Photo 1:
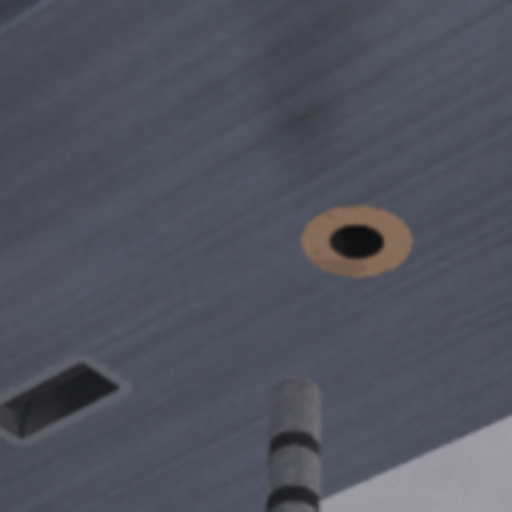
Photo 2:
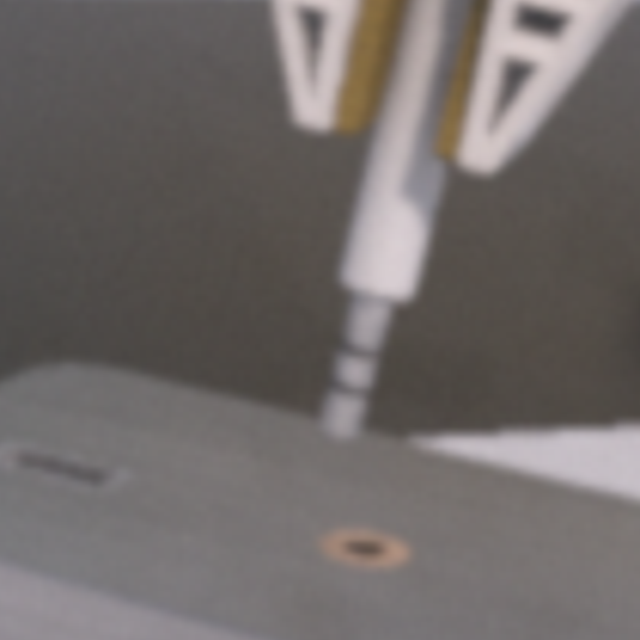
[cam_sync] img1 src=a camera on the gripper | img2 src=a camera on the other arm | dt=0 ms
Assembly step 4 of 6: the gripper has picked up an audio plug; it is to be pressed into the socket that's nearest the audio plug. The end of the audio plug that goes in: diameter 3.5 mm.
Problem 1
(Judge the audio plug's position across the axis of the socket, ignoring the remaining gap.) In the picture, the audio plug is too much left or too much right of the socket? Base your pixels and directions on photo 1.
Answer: Too much left
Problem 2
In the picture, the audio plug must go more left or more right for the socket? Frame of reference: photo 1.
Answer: More right
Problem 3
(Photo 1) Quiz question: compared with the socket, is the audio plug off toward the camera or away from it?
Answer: Away from it
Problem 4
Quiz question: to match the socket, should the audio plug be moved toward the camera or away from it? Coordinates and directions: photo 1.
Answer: Toward it
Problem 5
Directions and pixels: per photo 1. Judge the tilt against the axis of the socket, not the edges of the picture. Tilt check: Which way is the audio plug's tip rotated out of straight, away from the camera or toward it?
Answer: The tip is rotated 6.6° away from the camera.
